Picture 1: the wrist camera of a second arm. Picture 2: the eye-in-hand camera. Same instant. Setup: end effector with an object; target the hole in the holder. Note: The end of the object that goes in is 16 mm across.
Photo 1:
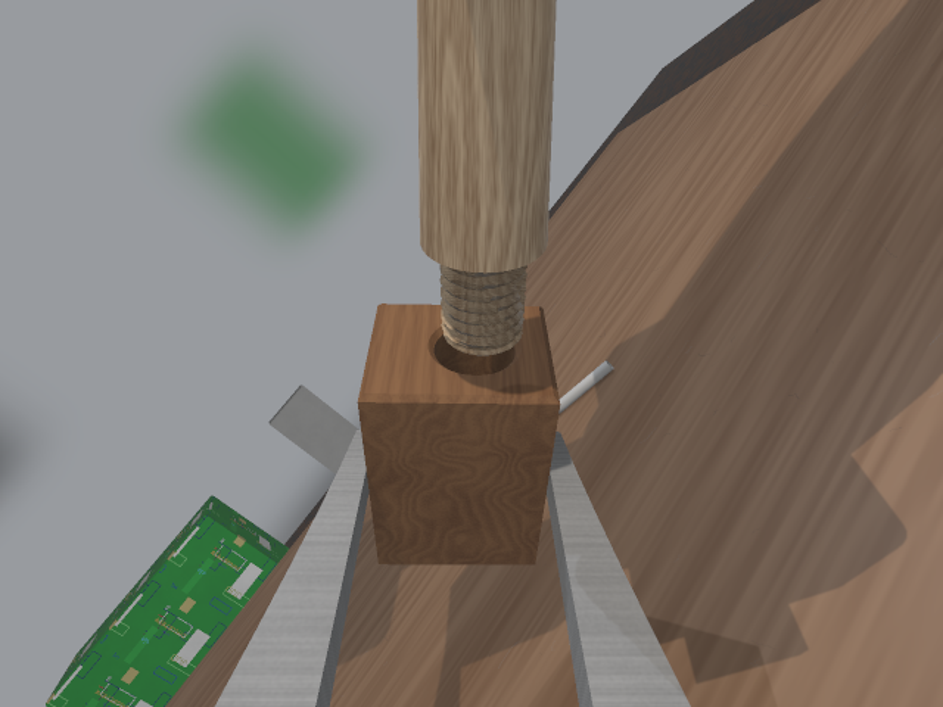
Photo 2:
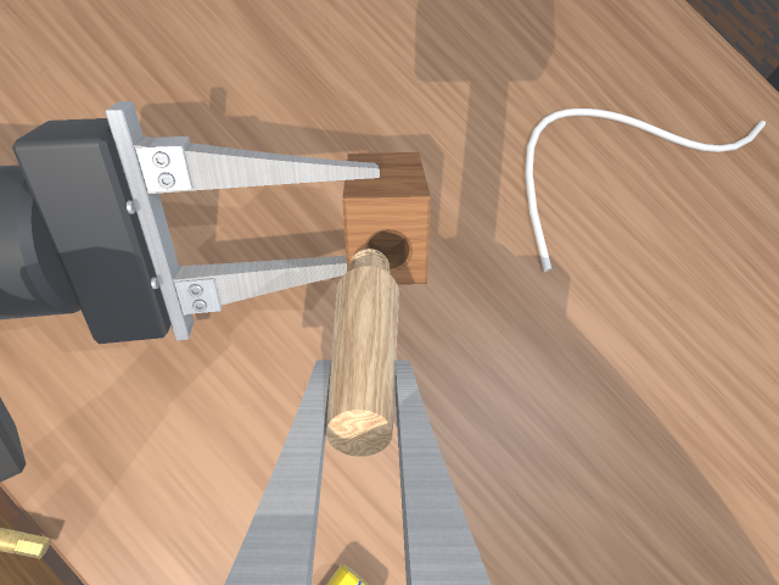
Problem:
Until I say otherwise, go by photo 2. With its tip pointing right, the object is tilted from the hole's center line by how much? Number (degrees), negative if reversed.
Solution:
1
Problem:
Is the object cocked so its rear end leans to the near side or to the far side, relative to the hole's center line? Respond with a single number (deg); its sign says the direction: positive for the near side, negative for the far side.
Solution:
1
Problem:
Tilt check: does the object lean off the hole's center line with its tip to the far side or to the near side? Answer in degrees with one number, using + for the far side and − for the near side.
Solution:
1
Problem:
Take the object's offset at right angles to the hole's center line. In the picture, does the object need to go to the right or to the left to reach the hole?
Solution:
It needs to go to the right.
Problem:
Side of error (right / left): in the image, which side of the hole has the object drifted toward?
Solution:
Left
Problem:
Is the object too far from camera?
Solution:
Yes
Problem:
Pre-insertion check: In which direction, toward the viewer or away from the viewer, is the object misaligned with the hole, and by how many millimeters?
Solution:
Away from the viewer, 1.1 mm
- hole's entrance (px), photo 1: (474, 345)
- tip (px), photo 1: (482, 331)
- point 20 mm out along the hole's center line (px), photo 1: (477, 263)
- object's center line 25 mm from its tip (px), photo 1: (484, 214)
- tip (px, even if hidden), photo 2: (369, 266)
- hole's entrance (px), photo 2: (387, 251)
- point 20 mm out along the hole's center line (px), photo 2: (389, 277)
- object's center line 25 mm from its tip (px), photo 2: (367, 300)
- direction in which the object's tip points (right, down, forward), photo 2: [-0.01, -0.52, 0.85]
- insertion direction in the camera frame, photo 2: [-0.04, -0.55, 0.84]
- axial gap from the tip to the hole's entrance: 9.0 mm
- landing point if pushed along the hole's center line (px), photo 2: (369, 254)
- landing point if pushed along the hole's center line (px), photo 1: (481, 367)
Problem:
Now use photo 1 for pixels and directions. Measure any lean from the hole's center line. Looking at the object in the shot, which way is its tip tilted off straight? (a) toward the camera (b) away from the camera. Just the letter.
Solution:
b
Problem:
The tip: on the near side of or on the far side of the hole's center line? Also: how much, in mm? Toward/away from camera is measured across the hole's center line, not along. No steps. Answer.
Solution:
7.4 mm to the near side
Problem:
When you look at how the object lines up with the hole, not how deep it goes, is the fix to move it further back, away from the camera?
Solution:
Yes
